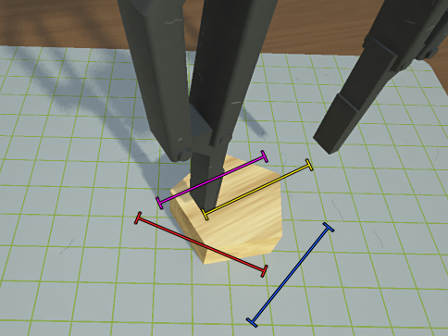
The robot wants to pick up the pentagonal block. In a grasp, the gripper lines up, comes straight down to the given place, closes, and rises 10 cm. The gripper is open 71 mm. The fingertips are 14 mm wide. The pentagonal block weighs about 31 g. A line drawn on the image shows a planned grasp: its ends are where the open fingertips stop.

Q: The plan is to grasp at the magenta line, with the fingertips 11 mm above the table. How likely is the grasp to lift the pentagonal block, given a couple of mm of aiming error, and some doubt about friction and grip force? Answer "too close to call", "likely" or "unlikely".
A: likely
